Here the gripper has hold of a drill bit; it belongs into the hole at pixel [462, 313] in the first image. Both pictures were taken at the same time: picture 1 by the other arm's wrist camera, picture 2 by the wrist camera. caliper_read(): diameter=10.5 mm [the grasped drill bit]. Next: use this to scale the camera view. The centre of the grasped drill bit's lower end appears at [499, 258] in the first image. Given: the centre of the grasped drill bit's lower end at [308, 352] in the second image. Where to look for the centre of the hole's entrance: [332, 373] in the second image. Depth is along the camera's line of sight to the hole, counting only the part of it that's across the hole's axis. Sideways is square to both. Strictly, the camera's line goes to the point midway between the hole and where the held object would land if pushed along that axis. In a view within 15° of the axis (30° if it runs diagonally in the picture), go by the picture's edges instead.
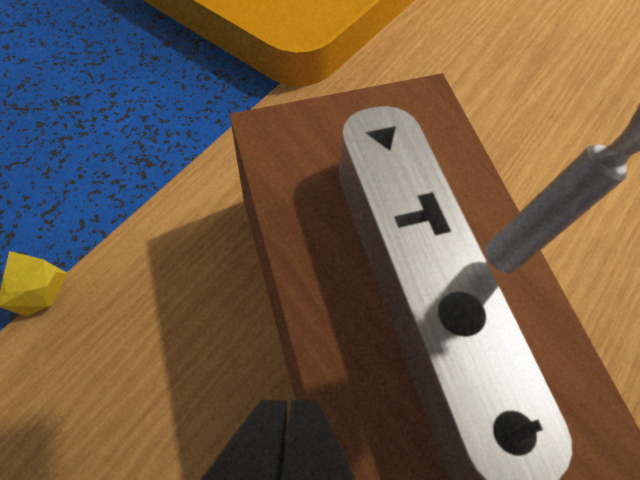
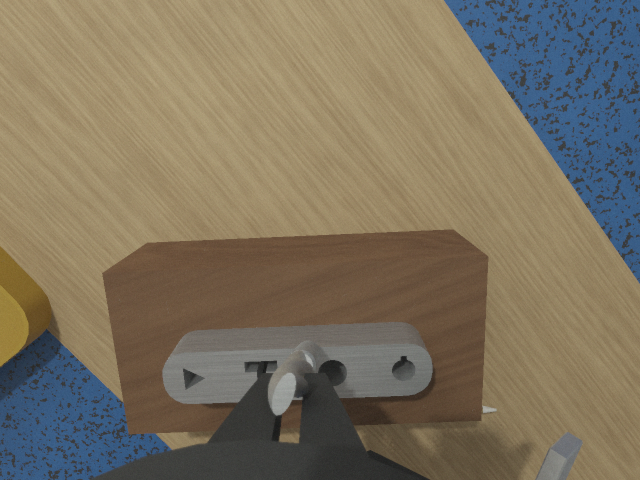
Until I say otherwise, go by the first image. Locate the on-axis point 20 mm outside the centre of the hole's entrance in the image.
[483, 280]

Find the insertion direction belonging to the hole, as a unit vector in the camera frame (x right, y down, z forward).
[-0.03, 0.50, 0.86]

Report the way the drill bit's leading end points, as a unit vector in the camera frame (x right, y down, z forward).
[-0.37, 0.57, 0.73]

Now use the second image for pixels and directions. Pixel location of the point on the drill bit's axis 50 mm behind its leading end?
[298, 370]

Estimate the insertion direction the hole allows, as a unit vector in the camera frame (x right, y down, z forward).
[0.00, -0.24, 0.97]

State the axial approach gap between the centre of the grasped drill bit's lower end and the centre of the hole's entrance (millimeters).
6 mm

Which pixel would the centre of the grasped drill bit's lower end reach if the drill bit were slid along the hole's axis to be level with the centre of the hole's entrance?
[308, 346]

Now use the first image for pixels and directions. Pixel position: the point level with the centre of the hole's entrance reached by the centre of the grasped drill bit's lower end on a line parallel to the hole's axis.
[492, 269]

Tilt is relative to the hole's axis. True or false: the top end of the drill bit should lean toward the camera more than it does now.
True

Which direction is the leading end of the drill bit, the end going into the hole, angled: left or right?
left

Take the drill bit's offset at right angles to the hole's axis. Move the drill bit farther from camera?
No

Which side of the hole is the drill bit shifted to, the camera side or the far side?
The far side, 17 mm.
